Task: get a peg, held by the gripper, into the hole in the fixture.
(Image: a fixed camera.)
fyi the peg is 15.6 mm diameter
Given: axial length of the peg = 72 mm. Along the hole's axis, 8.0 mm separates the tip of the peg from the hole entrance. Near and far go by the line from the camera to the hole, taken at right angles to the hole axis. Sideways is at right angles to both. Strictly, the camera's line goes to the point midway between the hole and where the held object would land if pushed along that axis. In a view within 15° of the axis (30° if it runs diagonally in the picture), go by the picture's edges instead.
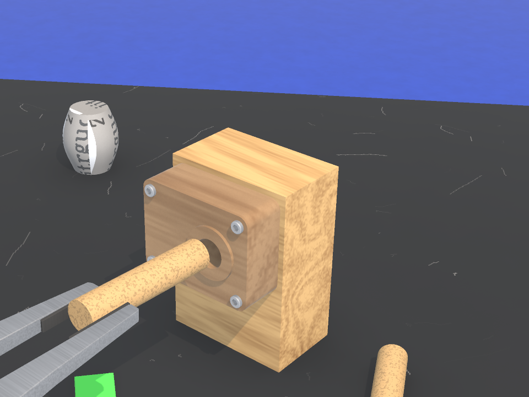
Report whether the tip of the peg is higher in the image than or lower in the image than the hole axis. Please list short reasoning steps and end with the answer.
Leading end at (197, 254), hole at (208, 253)
Gap along the axis ≈ 8.0 mm
Pushed straight in, it lands at (208, 247)
Its miss has a component of 5.7 px toward the top of the picture
Scale that way ≈ 2.1 px/mm
Offset = 5.7 / 2.1 = 2.7 mm
=> higher
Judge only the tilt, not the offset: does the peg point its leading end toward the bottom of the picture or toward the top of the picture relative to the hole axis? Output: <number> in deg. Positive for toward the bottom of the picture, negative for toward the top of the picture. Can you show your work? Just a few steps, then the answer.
Leading end at (197, 254)
50 mm back along its center line: (118, 296)
If it were straight, that would be at (119, 299)
The difference has a component of 3.3 px toward the top of the picture
At about 2.31 px/mm, that's 3.3 / 2.31 = 1.4 mm
Its tail end leans asin(1.4 / 50) = 2° that way, so its leading end points toward the bottom of the picture
=> 2
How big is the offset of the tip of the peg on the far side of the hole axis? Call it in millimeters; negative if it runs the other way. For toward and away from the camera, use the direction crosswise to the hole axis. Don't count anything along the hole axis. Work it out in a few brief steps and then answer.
Leading end at (197, 254), hole at (208, 253)
Gap along the axis ≈ 8.0 mm
Pushed straight in, it lands at (208, 247)
Its miss has a component of 3.0 px nearer to the camera
Scale that way ≈ 1.36 px/mm
Offset = 3.0 / 1.36 = 2.2 mm
=> -2.2
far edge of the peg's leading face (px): (188, 259)
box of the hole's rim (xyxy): [196, 238, 221, 269]
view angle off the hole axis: 50°
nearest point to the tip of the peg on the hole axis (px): (197, 260)
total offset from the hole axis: 3.5 mm
